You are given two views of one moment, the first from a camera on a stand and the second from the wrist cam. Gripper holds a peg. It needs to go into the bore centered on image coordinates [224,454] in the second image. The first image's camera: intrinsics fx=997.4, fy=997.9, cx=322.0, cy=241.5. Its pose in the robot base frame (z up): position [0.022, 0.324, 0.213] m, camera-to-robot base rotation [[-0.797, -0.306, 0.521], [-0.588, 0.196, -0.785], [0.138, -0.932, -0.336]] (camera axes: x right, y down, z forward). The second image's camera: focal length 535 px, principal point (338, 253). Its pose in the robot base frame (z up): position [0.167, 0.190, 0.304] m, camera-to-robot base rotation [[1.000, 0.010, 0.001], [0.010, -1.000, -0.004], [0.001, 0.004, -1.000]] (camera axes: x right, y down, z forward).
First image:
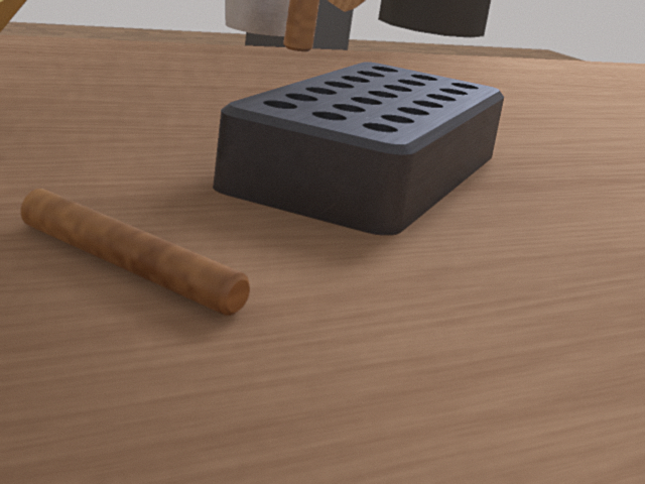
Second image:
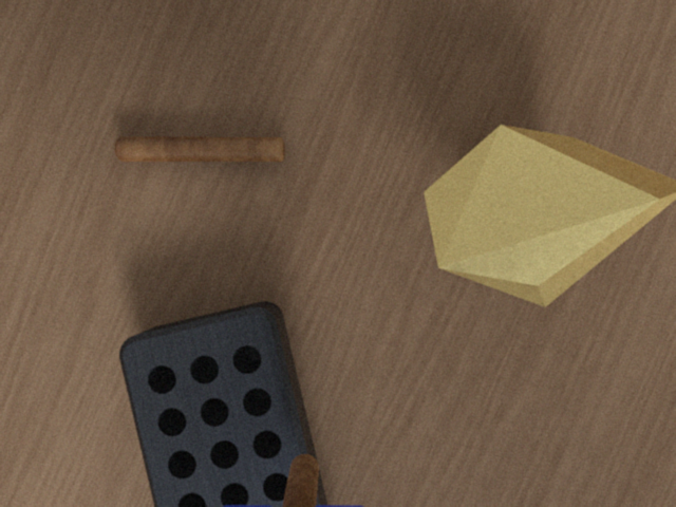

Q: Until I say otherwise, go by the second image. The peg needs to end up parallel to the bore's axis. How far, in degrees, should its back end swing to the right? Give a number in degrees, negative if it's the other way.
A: -0.5

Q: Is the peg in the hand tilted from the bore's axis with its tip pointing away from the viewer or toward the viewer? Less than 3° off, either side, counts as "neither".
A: neither
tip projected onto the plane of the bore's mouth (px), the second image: (306, 455)
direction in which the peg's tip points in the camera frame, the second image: [0.00, -0.02, 1.00]
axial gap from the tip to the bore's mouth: 7.1 mm
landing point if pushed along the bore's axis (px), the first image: (293, 80)
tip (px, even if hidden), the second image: (304, 466)
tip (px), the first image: (297, 49)
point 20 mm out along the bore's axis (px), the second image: (204, 490)

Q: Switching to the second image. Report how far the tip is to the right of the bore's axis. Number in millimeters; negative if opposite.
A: +19.5

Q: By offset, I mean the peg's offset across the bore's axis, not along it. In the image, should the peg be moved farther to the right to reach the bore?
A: No
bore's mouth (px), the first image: (366, 100)
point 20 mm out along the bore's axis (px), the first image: (380, 9)
